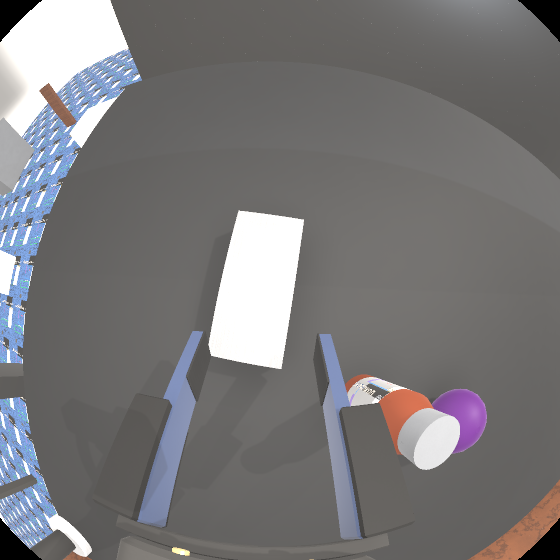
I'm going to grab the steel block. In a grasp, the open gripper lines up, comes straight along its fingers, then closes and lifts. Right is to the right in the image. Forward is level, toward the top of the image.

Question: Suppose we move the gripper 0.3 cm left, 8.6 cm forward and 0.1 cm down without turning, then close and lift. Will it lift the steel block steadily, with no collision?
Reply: No.

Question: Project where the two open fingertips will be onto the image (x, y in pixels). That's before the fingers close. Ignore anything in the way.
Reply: (213, 215) and (305, 215)

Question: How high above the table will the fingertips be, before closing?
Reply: 5.0 cm

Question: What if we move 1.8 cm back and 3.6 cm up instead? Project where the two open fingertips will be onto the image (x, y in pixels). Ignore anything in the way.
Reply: (186, 385) and (328, 390)

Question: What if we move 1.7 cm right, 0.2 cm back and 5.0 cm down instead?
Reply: (247, 344) and (325, 345)

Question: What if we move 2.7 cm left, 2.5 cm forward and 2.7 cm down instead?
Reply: (185, 307) and (269, 310)

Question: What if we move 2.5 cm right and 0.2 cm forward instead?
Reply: (249, 342) and (354, 341)
